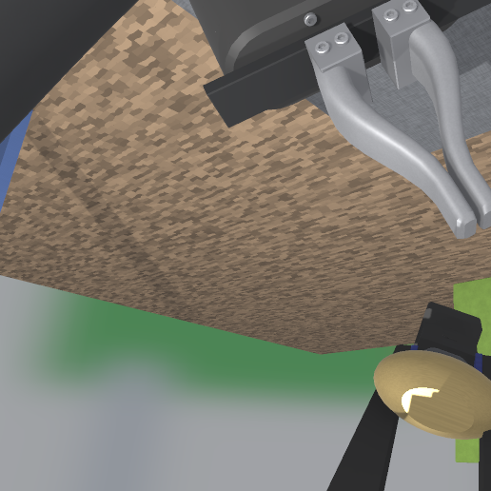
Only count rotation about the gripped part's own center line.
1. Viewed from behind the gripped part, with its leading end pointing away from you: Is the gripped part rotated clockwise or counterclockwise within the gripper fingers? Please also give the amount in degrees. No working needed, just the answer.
13 degrees clockwise
